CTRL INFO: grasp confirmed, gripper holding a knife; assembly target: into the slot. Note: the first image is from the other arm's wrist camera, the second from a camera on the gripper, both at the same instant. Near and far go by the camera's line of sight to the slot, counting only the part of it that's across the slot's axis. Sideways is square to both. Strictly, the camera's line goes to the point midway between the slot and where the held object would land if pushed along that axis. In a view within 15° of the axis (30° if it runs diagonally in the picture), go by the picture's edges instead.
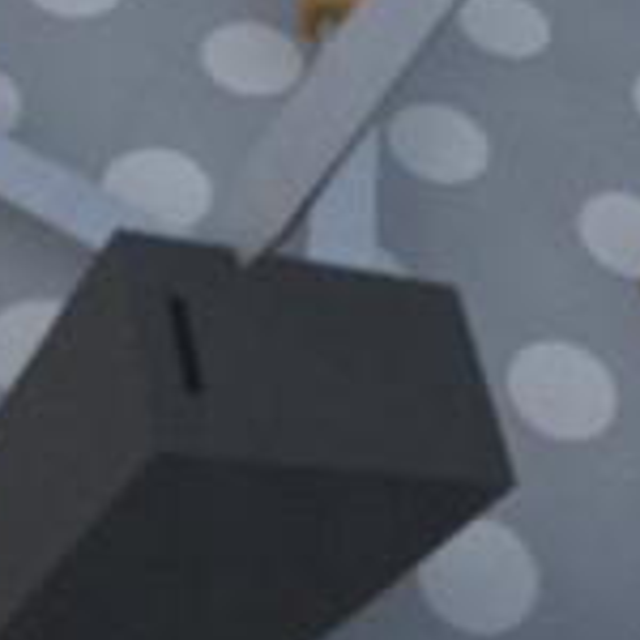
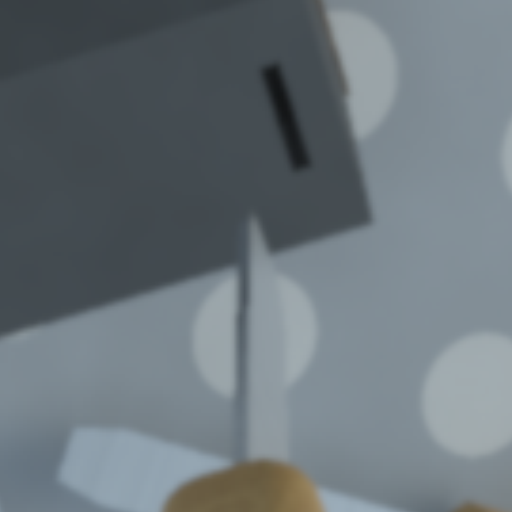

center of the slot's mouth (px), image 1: (185,343)
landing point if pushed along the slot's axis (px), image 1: (220,262)
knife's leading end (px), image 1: (235,242)
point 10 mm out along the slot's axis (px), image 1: (225,293)
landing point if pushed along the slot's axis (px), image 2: (261,234)
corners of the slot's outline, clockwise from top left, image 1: (166,295), (185,297), (204,394), (185,392)
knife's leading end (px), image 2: (261,245)
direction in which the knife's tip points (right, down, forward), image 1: [-0.36, 0.59, 0.72]

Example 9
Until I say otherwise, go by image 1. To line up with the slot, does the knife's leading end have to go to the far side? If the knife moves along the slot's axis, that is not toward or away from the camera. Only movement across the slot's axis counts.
no

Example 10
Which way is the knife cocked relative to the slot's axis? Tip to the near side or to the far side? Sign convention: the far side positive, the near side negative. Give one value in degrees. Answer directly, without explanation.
-5

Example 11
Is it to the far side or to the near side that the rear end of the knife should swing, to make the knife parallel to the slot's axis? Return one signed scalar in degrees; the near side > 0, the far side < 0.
5
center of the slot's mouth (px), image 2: (286,117)
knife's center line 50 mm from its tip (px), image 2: (261,448)
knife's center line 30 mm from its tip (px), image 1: (367,59)
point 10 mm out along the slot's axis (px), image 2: (288,140)
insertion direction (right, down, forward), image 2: [-0.02, -0.35, 0.94]

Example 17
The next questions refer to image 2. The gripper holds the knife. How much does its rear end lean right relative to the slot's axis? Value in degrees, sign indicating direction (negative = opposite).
-1
